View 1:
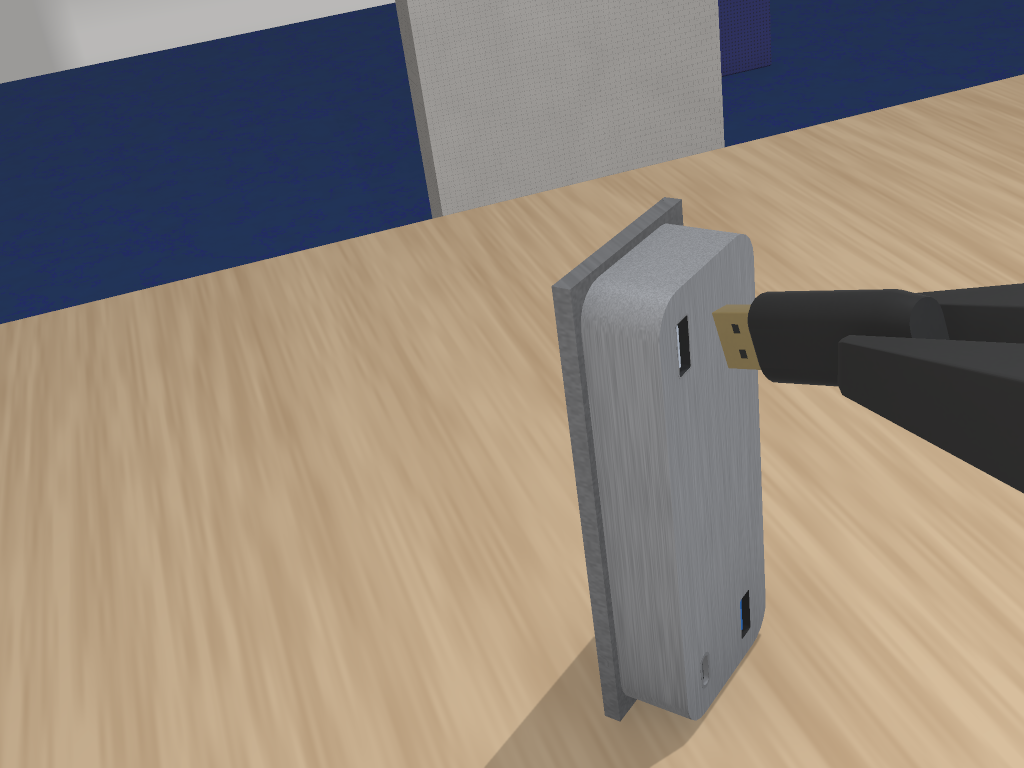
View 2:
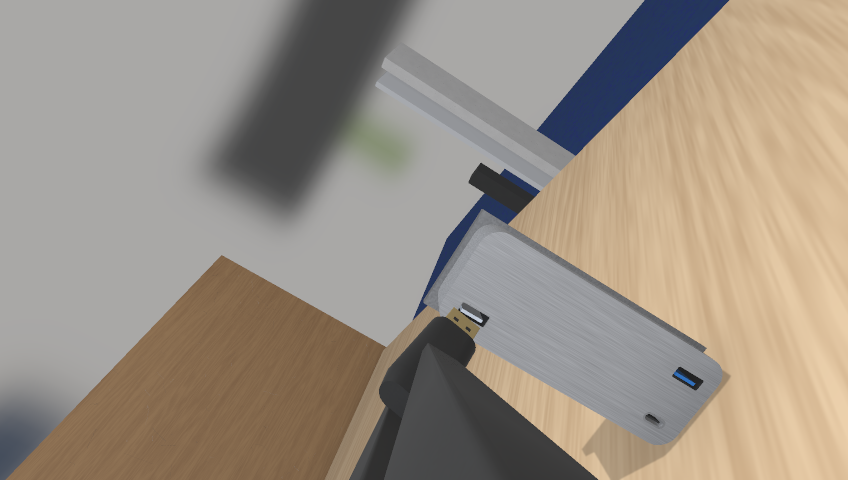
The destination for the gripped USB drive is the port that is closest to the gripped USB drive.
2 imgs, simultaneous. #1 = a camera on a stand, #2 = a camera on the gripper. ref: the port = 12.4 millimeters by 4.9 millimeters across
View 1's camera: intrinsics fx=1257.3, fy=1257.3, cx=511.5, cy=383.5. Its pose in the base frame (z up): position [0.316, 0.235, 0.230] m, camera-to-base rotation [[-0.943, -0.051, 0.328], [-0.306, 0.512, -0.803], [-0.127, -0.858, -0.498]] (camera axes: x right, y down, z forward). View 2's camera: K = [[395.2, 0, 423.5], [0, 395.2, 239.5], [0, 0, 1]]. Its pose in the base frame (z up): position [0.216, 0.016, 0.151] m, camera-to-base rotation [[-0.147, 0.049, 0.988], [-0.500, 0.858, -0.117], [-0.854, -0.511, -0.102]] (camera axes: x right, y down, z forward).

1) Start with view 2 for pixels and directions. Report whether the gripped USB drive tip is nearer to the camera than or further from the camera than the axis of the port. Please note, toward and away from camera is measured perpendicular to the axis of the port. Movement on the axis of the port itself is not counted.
Nearer

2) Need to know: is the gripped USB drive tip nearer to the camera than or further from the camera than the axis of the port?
Nearer

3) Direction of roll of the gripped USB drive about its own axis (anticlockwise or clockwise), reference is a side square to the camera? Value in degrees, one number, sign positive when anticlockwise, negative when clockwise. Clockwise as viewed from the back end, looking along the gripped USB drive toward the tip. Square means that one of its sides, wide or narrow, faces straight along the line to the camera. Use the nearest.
-2

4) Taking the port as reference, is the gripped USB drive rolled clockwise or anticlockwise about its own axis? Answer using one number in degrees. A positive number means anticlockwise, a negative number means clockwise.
-2
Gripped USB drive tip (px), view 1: (727, 336)
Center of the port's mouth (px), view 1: (683, 346)
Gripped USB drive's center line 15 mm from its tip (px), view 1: (782, 337)
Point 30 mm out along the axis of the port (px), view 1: (823, 374)
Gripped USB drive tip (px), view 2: (463, 321)
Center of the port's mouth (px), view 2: (473, 314)
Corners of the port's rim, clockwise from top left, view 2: (463, 301), (489, 317), (483, 327), (456, 312)
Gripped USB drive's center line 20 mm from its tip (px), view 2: (443, 348)
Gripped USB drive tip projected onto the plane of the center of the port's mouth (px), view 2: (461, 310)
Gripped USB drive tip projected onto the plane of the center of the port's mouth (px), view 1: (679, 327)

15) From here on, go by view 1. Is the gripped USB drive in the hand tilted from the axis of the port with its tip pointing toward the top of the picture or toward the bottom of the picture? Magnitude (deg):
6° down

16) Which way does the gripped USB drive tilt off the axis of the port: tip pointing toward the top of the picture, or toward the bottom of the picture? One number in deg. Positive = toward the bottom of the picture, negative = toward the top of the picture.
6
